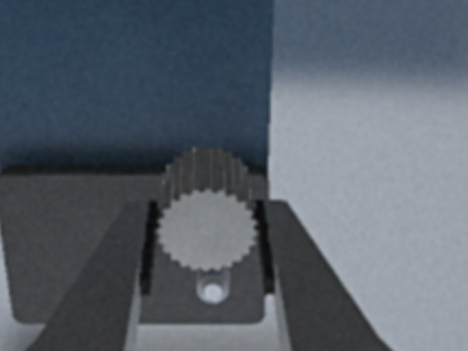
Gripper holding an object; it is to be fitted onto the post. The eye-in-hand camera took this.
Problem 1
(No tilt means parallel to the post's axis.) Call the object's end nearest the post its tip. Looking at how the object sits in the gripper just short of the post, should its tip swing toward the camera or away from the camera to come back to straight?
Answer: Its tip should swing 10° away from the camera.
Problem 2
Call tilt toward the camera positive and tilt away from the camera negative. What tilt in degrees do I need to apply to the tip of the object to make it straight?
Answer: -10°
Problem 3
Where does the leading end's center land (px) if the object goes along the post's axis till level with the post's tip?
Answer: (206, 181)
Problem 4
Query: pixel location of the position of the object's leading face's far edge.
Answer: (206, 219)
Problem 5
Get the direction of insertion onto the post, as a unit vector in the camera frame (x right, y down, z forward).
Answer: [0.01, -0.38, 0.93]
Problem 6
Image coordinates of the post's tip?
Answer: (212, 292)
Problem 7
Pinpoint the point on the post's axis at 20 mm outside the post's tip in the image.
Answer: (213, 338)
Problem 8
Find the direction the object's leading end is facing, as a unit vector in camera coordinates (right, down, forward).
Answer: [0.00, -0.53, 0.85]
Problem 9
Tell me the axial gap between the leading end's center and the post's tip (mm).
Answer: 3 mm
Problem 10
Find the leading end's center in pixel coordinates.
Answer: (206, 185)
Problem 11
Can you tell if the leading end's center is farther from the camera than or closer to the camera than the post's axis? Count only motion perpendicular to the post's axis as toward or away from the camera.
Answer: closer
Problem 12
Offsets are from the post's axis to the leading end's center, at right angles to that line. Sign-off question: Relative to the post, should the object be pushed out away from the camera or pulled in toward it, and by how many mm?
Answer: Out away from the camera, 29 mm
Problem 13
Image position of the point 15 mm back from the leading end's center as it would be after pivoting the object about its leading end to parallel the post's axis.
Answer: (206, 210)
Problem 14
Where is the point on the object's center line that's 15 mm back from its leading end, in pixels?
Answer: (207, 222)
